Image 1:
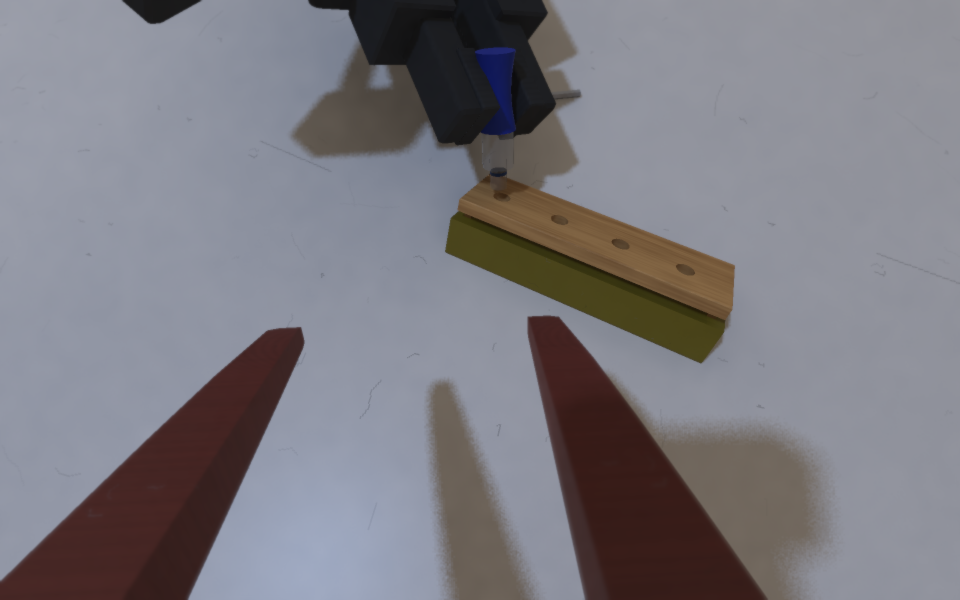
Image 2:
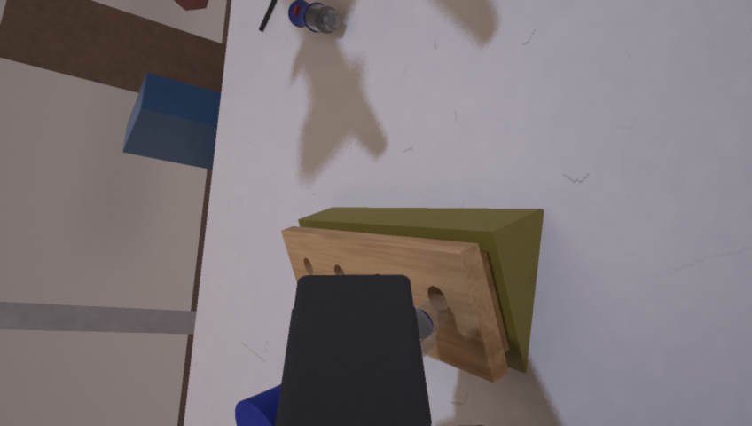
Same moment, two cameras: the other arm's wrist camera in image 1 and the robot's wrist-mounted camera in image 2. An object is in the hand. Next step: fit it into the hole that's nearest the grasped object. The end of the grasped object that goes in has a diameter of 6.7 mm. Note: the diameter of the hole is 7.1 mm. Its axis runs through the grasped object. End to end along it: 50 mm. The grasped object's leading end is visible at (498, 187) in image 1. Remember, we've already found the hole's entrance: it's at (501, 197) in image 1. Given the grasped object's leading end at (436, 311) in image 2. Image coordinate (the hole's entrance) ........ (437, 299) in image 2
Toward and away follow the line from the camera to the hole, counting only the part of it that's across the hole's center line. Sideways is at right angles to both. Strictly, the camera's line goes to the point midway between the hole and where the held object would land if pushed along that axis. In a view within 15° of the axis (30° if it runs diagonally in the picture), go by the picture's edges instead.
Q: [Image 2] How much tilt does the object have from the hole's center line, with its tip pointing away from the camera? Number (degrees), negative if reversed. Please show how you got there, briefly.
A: Tip at (436, 311)
10 mm back along its center line: (409, 331)
If it were straight, that would be at (402, 330)
The difference has a component of 4.7 px closer to the camera
At about 2.08 px/mm, that's 4.7 / 2.08 = 2.3 mm
Its rear end leans asin(2.3 / 10) = 13° that way, so its tip points farther from the camera
=> 13

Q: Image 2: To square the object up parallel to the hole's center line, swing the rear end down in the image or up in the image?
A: Up

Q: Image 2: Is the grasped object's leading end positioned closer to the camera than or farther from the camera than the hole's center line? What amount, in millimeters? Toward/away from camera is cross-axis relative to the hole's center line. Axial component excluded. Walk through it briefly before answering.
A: Image 2: tip at (436, 311), hole at (437, 299)
Image 1: tip at (498, 187), hole at (501, 197)
Let g be the gap along the axis, d the offset away from image 2's camera, and s the offset downward in image 2
s ≈ 2.3 mm
In image 2 it looks 1.5 mm out along the axis: 0.85 g + 0.53 d - 0.01 s = 1.5
In image 1 it looks -2.1 mm across the axis (right is positive): 0.99 d - 0.16 s = -2.1
Solving: g = 2.9 mm, d = -1.7 mm
=> 1.7 mm closer

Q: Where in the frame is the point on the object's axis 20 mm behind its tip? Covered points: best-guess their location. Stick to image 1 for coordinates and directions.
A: (497, 137)

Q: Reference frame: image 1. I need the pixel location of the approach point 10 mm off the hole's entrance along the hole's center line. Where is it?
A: (507, 174)

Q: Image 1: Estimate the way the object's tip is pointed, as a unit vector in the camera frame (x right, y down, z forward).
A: [0.05, 0.81, 0.59]

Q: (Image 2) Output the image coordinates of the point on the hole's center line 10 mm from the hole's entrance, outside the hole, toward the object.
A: (404, 317)

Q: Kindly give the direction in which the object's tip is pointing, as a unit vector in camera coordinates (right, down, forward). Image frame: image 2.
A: [0.66, -0.27, 0.70]

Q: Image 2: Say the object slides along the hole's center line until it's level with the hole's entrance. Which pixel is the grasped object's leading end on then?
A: (445, 306)

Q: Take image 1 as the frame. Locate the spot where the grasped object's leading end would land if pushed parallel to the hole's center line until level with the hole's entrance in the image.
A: (497, 193)

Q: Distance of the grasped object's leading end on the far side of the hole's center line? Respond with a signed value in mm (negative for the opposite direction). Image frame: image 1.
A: 2.0
